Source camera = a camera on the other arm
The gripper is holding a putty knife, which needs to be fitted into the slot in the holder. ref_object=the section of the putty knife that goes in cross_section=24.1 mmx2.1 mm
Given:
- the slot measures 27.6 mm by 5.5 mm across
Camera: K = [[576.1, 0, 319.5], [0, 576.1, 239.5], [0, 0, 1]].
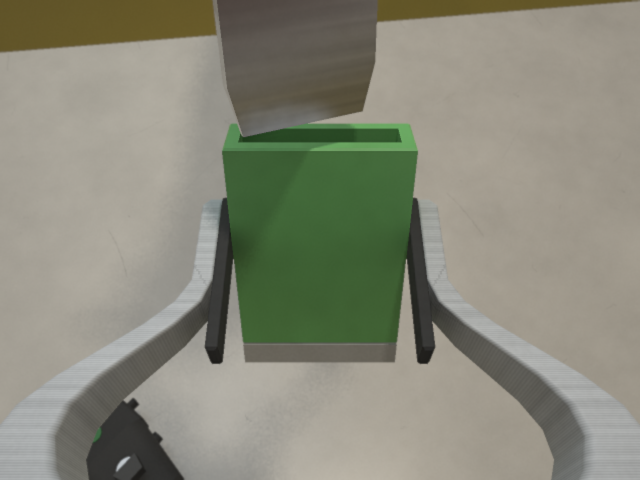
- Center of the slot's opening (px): [319, 135]
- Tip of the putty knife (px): [303, 122]
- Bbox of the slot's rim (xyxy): [238, 128, 401, 142]
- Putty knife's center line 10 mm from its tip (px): [301, 59]
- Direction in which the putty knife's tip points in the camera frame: [0.02, 0.81, 0.58]
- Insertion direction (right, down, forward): [0.00, 0.81, 0.58]
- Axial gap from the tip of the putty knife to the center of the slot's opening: 5 mm
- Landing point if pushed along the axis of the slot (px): [304, 151]
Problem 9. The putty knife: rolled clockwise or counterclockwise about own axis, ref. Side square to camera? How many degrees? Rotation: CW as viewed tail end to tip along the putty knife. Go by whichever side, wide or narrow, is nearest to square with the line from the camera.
Counterclockwise, 23°
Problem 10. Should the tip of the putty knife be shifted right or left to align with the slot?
Right
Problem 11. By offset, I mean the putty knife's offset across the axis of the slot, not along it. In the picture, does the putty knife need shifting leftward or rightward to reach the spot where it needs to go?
It needs shifting rightward.
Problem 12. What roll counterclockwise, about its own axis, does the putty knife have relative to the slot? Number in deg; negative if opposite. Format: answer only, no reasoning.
25
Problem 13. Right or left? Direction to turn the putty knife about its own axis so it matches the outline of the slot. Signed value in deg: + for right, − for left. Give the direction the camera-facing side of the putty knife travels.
-25
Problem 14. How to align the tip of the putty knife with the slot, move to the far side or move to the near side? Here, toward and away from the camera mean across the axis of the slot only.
Far side
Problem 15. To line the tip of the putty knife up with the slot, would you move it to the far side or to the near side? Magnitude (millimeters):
Far side, 6 mm
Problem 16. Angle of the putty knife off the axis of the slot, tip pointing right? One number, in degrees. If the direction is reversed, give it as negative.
1
